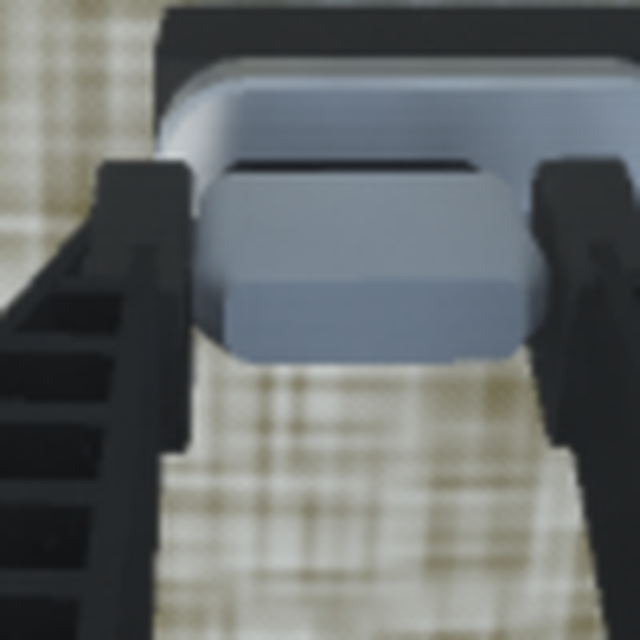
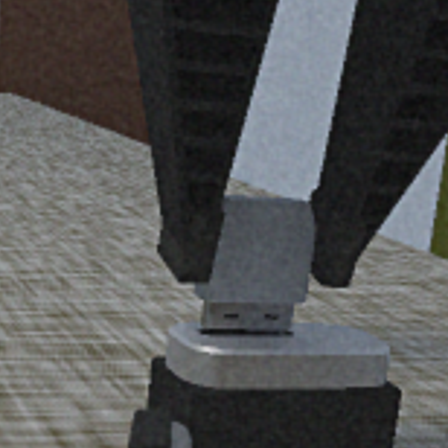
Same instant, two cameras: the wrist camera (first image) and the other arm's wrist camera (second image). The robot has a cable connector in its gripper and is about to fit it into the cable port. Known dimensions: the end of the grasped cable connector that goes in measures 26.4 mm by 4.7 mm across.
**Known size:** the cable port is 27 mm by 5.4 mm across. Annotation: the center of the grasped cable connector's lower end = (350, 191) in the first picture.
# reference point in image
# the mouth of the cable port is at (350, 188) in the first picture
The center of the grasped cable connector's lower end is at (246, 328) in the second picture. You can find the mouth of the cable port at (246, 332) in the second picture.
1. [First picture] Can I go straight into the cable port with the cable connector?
Yes. It's lined up and straight, so guide it straight in.
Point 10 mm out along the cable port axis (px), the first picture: (356, 220)
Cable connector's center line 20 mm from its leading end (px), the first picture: (364, 259)
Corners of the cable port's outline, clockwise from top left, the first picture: (224, 164), (476, 163), (474, 211), (225, 212)
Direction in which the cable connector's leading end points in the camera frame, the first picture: [-0.01, -0.20, 0.98]
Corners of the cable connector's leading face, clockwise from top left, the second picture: (198, 325), (285, 326), (293, 331), (205, 329)
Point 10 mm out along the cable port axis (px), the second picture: (250, 296)
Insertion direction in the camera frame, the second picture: [-0.10, 0.96, 0.26]
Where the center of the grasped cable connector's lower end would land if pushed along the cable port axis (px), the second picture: (245, 332)
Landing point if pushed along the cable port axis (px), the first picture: (349, 187)
